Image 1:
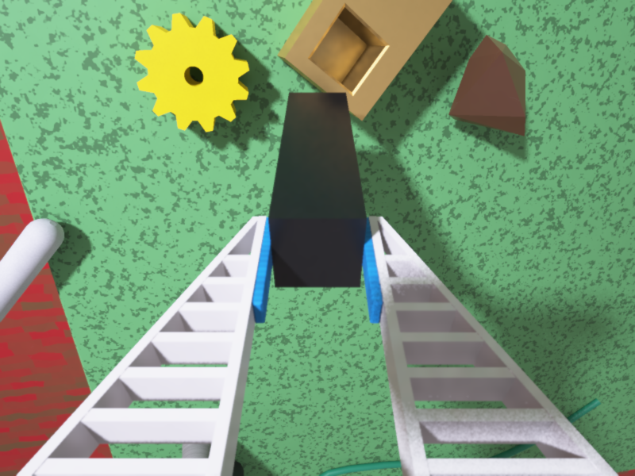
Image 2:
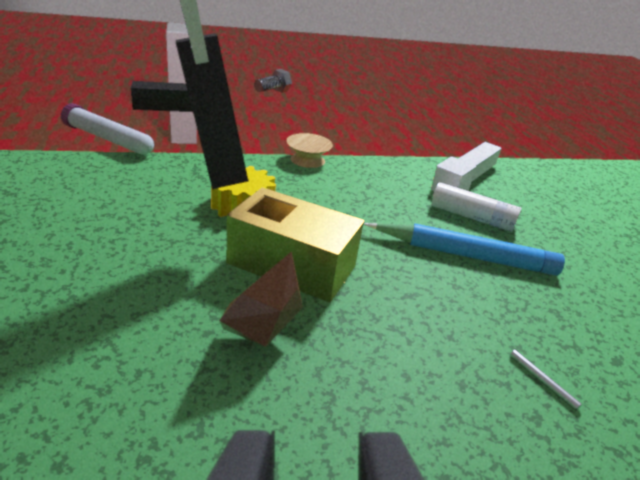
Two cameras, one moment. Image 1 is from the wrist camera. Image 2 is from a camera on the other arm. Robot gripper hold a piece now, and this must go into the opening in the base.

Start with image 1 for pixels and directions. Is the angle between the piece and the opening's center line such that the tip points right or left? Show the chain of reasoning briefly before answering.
Tip at (317, 120)
50 mm back along its center line: (317, 179)
If it were straight, that would be at (345, 147)
The difference has a component of 25.9 px left
At about 2.97 px/mm, that's 25.9 / 2.97 = 8.7 mm
Its tail end leans asin(8.7 / 50) = 10° that way, so its tip points right
=> Right
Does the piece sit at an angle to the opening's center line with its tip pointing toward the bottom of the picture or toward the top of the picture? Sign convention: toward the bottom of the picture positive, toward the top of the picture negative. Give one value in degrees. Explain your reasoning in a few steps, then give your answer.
Tip at (317, 120)
50 mm back along its center line: (317, 179)
If it were straight, that would be at (345, 147)
The difference has a component of 32.1 px toward the bottom of the picture
At about 2.96 px/mm, that's 32.1 / 2.96 = 10.8 mm
Its tail end leans asin(10.8 / 50) = 12° that way, so its tip points toward the top of the picture
=> -12
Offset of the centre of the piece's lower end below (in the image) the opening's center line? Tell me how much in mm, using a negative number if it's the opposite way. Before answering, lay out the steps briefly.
Tip at (317, 120), opening at (349, 51)
Gap along the axis ≈ 12.4 mm
Pushed straight in, it lands at (312, 115)
Its miss has a component of 62.9 px toward the bottom of the picture
Scale that way ≈ 2.37 px/mm
Offset = 62.9 / 2.37 = 26.5 mm
=> 26.5
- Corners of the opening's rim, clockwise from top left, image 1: (345, 6), (386, 45), (352, 92), (310, 57)
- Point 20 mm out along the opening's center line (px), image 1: (361, 52)
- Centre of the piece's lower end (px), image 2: (229, 180)
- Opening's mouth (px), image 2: (271, 208)
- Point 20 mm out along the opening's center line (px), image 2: (273, 181)
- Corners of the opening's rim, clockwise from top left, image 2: (246, 210), (264, 195), (296, 205), (279, 221)
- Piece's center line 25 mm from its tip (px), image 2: (220, 143)
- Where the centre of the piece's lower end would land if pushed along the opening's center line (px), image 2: (228, 196)
